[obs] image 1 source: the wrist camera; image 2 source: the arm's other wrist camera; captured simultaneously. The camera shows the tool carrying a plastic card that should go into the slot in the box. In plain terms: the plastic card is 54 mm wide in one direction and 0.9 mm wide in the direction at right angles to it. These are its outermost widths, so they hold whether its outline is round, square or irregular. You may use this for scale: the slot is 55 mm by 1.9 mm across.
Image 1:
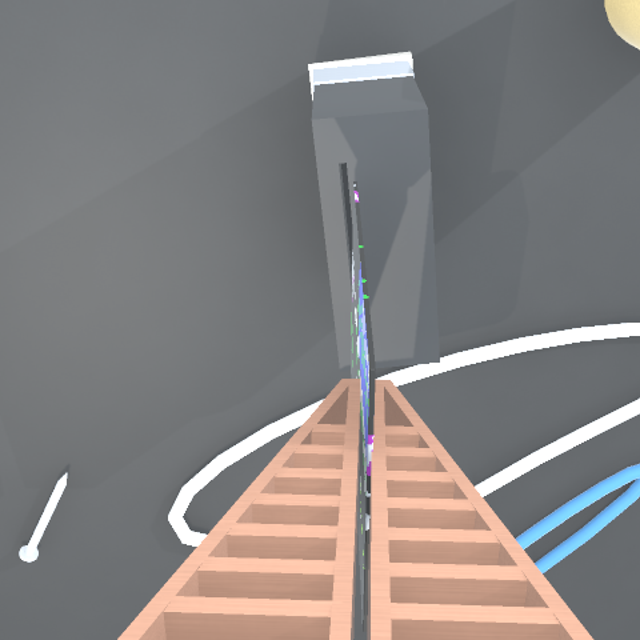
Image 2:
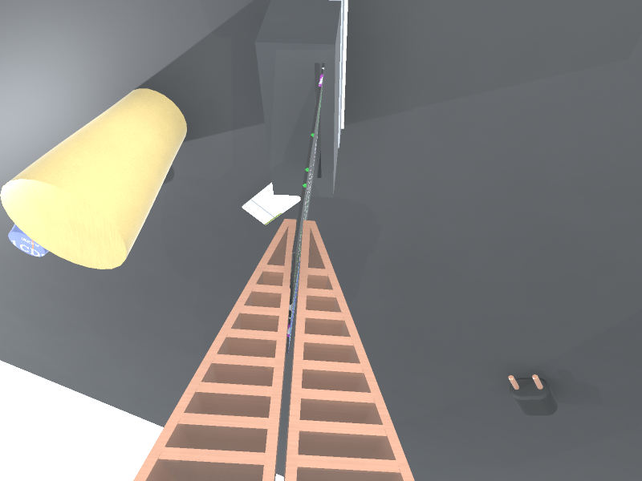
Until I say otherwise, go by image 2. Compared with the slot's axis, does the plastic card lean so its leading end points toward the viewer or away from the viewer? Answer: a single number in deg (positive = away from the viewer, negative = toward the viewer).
-1
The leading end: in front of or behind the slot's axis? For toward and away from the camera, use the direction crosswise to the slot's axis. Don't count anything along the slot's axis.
In front
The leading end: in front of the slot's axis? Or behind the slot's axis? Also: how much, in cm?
0.3 cm in front
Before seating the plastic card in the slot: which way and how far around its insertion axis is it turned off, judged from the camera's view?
clockwise 6°
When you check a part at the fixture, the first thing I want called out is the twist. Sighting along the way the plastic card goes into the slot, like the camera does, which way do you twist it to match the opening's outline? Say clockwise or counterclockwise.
counterclockwise
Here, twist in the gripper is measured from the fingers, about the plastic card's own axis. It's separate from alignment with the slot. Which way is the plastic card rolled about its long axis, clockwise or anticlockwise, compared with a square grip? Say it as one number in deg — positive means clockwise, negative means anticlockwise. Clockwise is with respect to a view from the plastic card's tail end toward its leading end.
0
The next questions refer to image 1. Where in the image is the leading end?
[353, 278]
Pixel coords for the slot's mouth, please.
[352, 261]
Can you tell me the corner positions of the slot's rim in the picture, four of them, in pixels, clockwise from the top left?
[338, 165], [346, 164], [364, 347], [357, 347]
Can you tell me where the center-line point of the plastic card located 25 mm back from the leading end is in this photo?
[356, 324]
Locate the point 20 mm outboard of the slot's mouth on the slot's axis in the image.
[354, 297]
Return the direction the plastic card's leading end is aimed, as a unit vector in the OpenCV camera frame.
[-0.03, -0.40, 0.92]
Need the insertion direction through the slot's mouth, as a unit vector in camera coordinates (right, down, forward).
[-0.03, -0.42, 0.91]
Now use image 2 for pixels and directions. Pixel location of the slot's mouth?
[318, 126]
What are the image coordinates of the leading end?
[317, 126]
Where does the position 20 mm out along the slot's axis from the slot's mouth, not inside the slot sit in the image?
[313, 157]
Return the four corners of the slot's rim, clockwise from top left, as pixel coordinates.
[314, 64], [319, 64], [321, 177], [317, 177]
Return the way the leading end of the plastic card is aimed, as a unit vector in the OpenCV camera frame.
[0.09, -0.77, 0.63]
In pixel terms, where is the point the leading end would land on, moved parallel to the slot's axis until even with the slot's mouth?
[318, 120]
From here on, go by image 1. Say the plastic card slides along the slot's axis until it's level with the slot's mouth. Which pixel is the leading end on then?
[353, 271]
